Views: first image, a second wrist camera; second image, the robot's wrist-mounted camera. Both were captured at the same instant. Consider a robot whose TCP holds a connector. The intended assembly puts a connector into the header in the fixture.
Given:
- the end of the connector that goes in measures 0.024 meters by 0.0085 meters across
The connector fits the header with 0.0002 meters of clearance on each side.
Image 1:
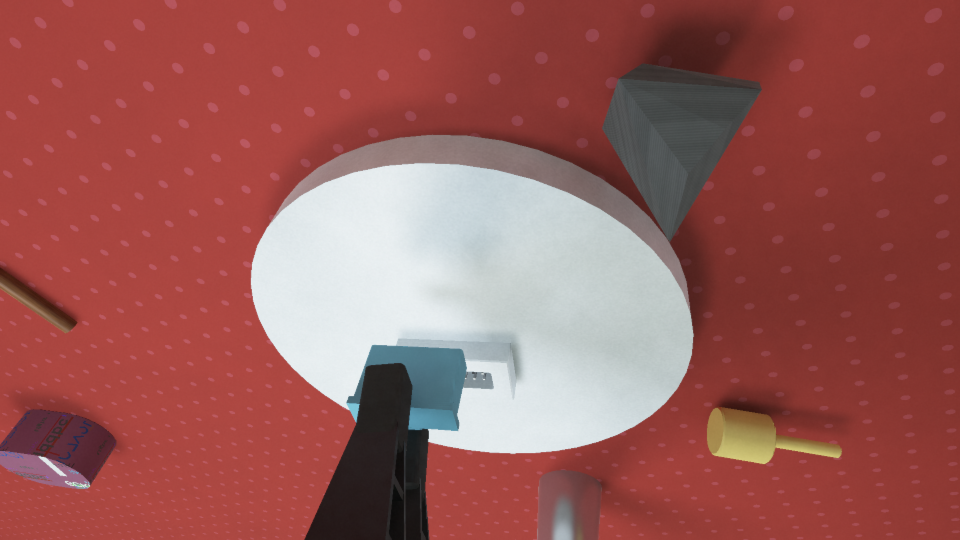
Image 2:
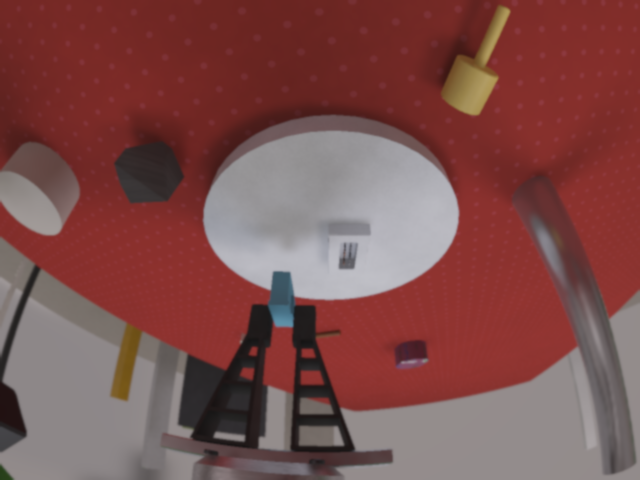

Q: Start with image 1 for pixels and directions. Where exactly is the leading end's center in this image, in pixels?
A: (419, 356)

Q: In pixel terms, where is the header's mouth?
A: (454, 379)

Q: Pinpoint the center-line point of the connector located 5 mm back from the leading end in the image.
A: (415, 372)

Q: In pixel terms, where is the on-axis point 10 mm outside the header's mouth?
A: (447, 406)

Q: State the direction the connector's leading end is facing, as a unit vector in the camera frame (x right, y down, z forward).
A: [0.15, -0.70, 0.70]

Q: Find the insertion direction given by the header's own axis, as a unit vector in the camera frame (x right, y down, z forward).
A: [0.15, -0.70, 0.70]

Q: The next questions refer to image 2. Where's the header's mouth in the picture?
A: (347, 256)

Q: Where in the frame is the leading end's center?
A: (284, 283)

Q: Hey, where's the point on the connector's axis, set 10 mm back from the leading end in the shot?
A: (282, 301)

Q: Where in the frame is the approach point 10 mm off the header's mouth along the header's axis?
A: (348, 273)

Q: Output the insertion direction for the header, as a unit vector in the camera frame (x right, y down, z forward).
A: [0.00, -0.80, 0.60]

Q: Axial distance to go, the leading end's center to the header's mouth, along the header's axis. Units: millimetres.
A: 15.4 mm

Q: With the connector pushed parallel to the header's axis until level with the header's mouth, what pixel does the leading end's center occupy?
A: (286, 257)

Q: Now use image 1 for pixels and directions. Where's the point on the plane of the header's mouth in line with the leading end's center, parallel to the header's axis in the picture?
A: (432, 310)

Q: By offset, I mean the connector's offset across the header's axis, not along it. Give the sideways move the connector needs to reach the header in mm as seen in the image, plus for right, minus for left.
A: +11.0 mm

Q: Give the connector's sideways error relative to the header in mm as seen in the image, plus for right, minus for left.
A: -11.0 mm

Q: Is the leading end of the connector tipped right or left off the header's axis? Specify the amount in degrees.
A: 0.0°

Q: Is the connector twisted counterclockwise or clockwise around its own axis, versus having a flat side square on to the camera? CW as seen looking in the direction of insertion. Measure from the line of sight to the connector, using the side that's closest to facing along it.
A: counterclockwise

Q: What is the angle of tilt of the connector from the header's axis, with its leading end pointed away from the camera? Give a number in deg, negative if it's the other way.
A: 0.0

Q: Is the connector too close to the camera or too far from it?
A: Too close

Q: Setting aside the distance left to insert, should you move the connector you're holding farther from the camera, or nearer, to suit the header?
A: Farther
